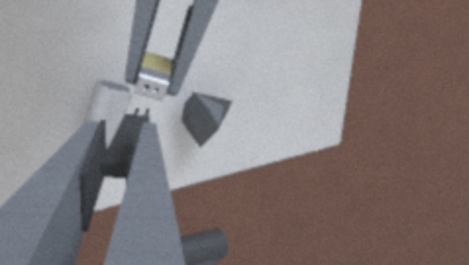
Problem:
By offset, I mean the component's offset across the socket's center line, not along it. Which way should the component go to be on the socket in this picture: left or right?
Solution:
right
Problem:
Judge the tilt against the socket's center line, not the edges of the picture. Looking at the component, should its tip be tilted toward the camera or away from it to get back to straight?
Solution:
away
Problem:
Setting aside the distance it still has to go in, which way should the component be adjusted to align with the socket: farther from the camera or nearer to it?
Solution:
Nearer
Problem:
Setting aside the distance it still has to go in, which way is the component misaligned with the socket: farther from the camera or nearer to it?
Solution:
Farther
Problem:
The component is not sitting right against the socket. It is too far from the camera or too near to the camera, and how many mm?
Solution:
Too far from the camera, by 1.3 mm.
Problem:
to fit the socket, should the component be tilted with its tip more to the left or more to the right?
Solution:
left
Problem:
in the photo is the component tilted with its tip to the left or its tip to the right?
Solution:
right
